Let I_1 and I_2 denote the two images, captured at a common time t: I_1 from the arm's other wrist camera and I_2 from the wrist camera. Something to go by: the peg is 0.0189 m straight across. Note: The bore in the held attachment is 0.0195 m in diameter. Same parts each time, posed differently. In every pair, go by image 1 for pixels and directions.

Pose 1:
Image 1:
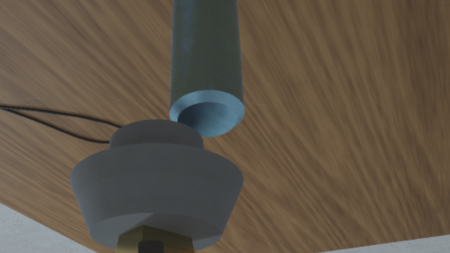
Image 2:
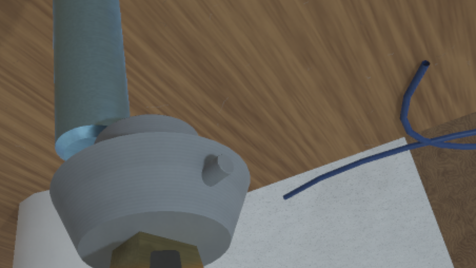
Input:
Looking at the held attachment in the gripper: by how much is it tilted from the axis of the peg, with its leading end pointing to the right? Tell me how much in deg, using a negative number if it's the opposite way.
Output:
-1.4

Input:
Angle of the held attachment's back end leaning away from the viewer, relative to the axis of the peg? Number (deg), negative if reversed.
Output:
3.8
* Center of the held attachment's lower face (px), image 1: (156, 144)
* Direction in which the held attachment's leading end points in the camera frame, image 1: [0.03, -0.91, 0.42]
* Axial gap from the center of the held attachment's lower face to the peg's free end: 3.4 mm

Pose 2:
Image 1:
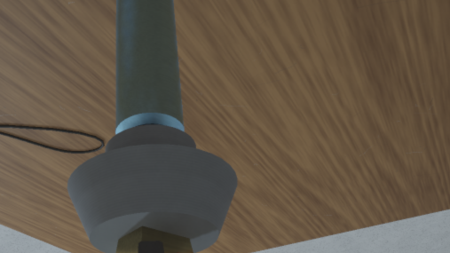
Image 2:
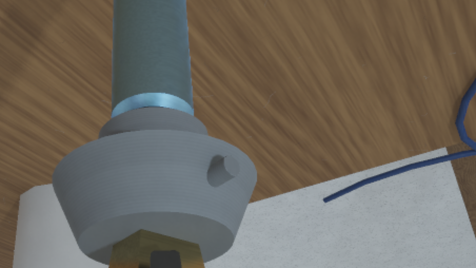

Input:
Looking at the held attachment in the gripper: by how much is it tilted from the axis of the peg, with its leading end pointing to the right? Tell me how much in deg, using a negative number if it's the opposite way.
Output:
0.0

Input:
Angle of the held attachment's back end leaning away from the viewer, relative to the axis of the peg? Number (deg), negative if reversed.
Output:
0.0
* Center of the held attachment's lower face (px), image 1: (150, 150)
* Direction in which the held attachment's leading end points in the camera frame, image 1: [-0.02, -0.88, 0.48]
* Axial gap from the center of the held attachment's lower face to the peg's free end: 3.6 mm

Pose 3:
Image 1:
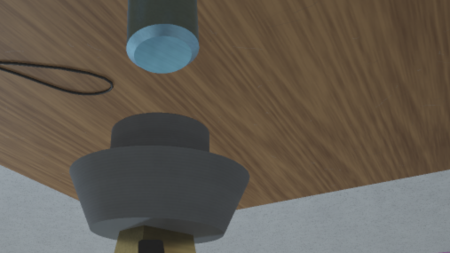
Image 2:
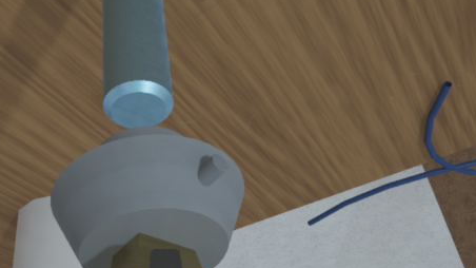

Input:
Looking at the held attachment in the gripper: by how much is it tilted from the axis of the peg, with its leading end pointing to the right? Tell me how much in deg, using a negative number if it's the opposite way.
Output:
2.3

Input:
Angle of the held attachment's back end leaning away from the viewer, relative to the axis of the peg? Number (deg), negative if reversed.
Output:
5.4
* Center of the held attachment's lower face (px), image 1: (160, 133)
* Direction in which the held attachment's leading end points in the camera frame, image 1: [0.05, -0.95, 0.30]
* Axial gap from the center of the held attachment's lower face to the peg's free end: 20.3 mm

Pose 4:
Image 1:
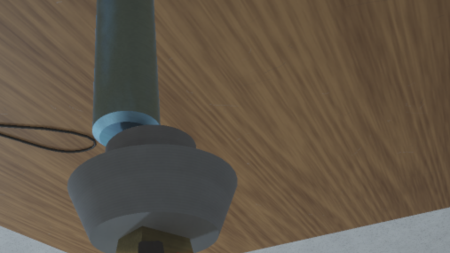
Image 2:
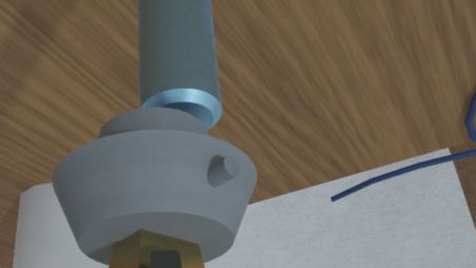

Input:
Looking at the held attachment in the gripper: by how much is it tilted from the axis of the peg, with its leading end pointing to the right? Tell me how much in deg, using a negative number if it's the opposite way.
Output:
0.0

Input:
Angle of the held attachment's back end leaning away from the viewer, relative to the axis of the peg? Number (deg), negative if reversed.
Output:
0.0
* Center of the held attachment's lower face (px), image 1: (150, 150)
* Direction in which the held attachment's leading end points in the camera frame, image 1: [-0.02, -0.88, 0.48]
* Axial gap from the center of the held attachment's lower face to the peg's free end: 4.4 mm

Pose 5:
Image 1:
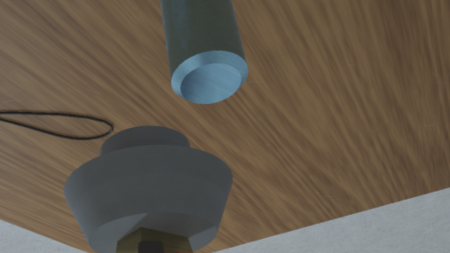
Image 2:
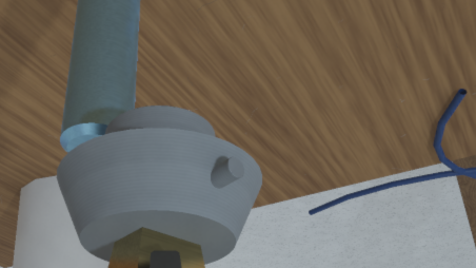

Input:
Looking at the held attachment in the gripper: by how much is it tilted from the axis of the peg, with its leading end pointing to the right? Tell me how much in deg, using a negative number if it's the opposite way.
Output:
0.0

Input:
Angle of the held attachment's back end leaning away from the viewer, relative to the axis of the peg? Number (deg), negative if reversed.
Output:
0.0
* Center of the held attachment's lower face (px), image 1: (144, 151)
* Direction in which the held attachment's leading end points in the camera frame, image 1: [-0.07, -0.88, 0.48]
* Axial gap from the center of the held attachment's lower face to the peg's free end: 7.0 mm

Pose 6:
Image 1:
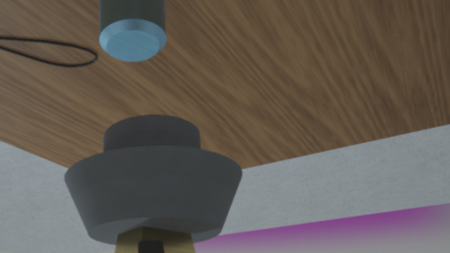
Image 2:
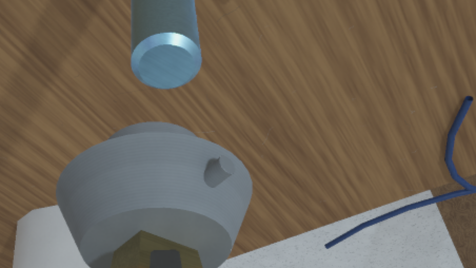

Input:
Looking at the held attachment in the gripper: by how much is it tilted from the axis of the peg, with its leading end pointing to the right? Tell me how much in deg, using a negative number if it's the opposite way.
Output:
0.0

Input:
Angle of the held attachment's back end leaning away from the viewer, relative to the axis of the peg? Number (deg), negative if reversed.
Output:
-0.9
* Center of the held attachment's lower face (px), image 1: (151, 136)
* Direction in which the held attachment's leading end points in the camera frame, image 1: [-0.02, -0.94, 0.33]
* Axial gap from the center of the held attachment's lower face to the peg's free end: 28.9 mm
